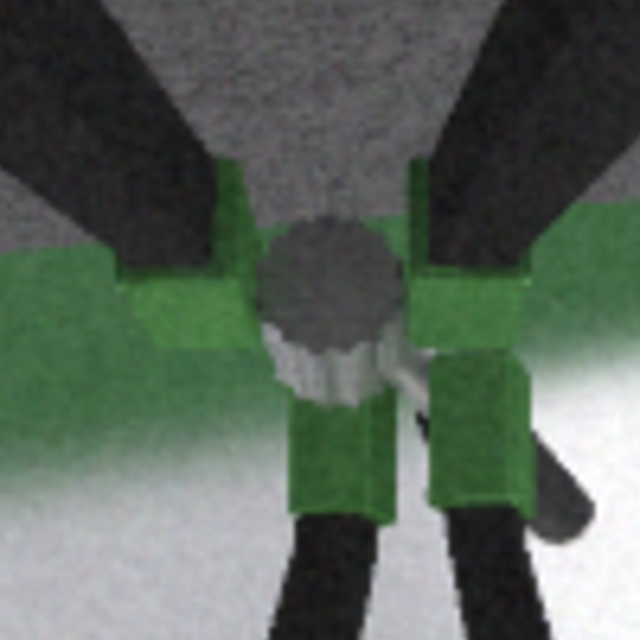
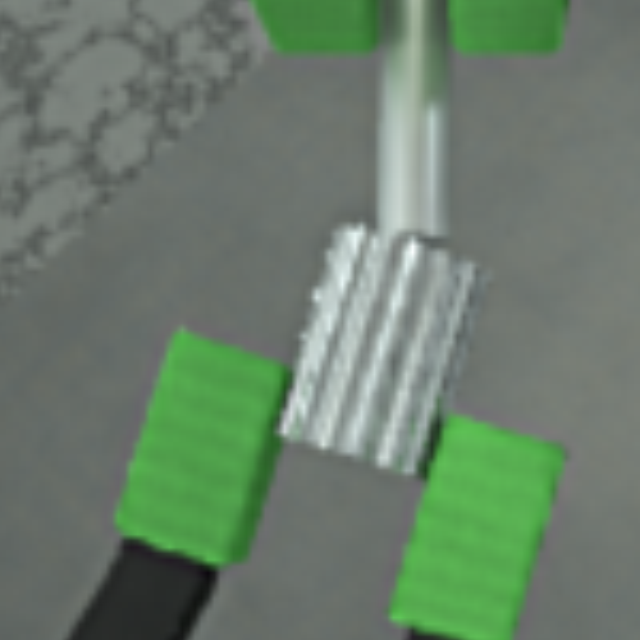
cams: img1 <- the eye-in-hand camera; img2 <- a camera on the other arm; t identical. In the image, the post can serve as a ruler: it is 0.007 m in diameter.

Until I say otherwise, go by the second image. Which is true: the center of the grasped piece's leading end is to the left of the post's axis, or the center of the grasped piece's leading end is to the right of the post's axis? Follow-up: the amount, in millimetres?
0.1 mm right
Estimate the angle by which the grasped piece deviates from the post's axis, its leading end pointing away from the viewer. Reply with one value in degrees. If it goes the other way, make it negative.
-1
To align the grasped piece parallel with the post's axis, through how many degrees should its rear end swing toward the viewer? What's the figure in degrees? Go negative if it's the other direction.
1
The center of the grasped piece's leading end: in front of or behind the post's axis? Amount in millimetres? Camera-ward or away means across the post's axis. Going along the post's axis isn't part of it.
5.4 mm in front
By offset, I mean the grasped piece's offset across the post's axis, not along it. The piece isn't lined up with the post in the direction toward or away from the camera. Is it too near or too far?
Too near
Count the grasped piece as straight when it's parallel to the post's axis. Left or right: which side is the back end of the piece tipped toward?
Left
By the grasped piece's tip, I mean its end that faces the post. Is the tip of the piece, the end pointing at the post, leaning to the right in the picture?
Yes
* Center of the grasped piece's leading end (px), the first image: (338, 344)
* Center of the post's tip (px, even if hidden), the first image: (348, 303)
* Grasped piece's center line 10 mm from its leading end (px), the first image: (333, 314)
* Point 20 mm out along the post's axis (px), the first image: (283, 239)
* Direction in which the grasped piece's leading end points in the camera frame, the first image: [-0.01, 0.24, 0.97]
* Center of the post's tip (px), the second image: (413, 241)
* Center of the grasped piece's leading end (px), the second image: (414, 254)
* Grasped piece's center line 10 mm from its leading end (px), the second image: (382, 359)
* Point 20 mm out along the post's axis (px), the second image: (412, 454)
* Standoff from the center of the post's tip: 2.2 mm
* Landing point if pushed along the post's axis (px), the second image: (415, 230)
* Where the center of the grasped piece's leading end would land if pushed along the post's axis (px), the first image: (344, 350)
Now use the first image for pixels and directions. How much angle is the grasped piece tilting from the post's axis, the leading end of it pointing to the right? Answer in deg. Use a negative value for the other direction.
-16
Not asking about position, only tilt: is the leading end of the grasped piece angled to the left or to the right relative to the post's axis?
Left
